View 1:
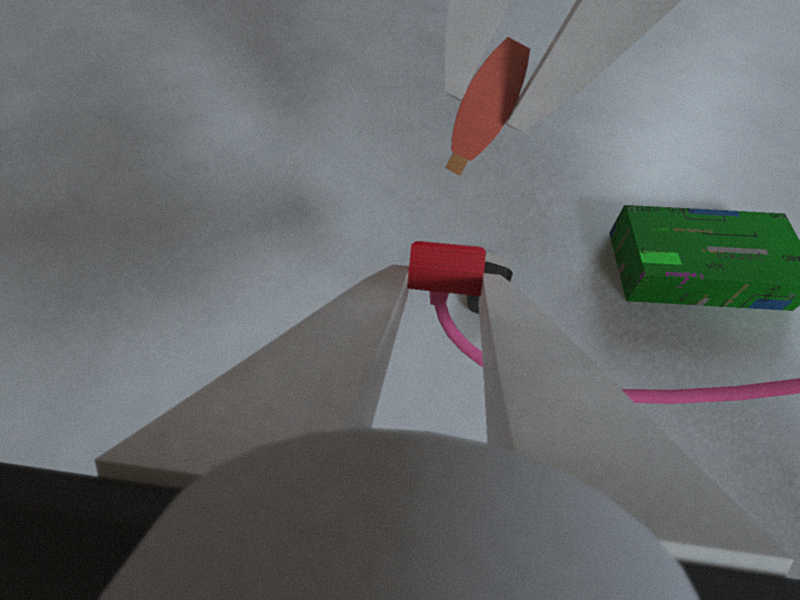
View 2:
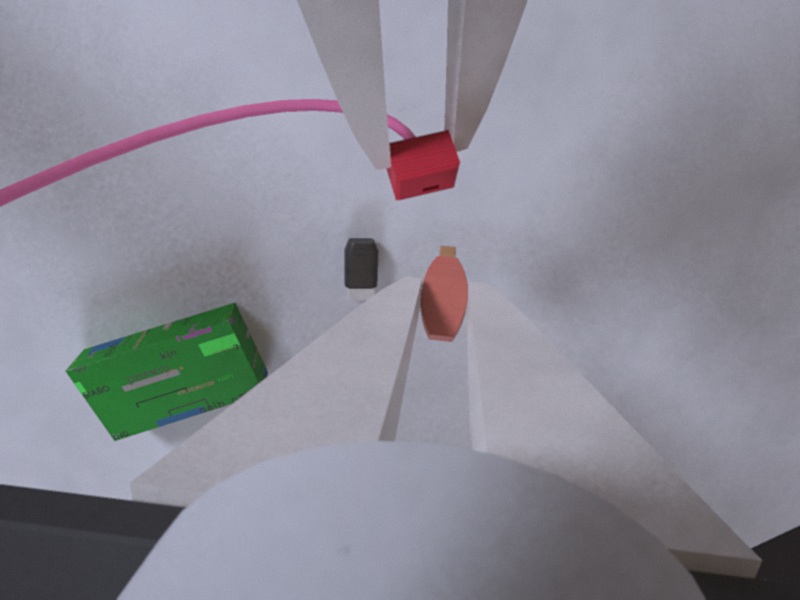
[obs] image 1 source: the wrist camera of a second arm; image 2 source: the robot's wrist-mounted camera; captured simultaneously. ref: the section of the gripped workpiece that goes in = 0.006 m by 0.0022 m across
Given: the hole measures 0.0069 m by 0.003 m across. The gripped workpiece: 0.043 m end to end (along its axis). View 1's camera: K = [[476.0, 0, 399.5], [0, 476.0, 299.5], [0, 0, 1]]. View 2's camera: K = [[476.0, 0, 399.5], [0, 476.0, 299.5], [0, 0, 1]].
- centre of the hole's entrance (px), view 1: [444, 243]
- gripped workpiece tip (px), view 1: [453, 171]
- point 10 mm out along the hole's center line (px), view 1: [447, 214]
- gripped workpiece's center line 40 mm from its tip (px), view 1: [513, 54]
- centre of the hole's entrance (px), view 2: [431, 188]
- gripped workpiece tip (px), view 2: [448, 248]
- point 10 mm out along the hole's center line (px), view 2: [438, 210]
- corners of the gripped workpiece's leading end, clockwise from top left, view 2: [440, 245], [456, 246], [455, 251], [439, 249]
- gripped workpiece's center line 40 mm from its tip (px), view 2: [441, 329]
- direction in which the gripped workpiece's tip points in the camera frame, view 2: [0.12, -0.73, 0.67]
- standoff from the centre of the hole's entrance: 25.1 mm
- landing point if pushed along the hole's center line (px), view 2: [429, 191]
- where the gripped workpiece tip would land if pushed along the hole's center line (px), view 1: [445, 243]
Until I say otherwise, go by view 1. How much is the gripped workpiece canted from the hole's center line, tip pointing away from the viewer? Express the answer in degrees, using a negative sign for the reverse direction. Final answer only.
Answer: +26.5
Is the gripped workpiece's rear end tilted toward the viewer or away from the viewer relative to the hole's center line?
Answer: toward
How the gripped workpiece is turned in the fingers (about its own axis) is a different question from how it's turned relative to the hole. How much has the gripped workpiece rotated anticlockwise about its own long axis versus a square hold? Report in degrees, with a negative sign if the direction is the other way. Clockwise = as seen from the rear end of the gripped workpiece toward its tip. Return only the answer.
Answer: -2.2
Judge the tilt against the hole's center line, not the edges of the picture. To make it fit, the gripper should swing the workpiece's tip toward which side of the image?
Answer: Right
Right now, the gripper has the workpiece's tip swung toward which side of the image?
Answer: Left
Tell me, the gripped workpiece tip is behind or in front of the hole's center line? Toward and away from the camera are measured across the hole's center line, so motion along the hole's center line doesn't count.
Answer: behind
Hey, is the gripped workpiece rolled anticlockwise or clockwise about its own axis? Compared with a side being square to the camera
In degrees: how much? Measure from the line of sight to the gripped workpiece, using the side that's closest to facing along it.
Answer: clockwise, 0.6 degrees
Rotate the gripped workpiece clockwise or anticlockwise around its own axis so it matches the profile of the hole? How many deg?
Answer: anticlockwise, 2.2 degrees
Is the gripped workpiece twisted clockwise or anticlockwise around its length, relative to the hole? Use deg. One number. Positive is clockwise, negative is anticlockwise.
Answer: +2.2
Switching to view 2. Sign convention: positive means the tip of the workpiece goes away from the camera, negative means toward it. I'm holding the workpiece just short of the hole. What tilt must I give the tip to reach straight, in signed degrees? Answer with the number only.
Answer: -30.2
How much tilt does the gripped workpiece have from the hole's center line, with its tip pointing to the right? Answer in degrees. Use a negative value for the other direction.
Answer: +14.7
